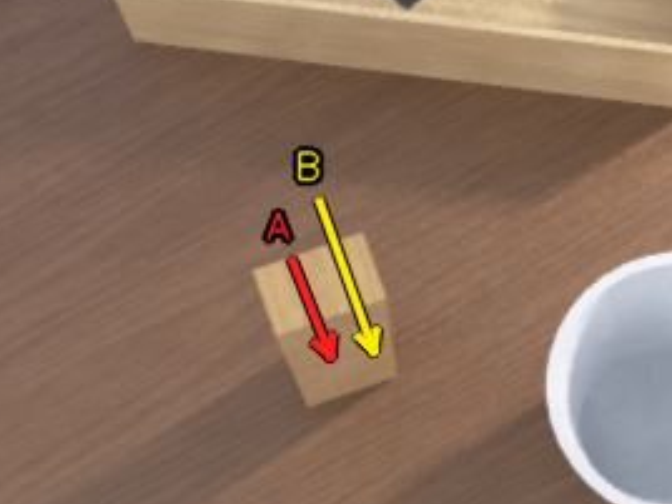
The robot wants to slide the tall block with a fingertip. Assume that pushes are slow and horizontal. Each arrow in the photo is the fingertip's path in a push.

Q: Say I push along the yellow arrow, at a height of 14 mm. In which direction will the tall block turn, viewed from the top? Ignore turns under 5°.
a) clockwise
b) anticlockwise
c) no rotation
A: a
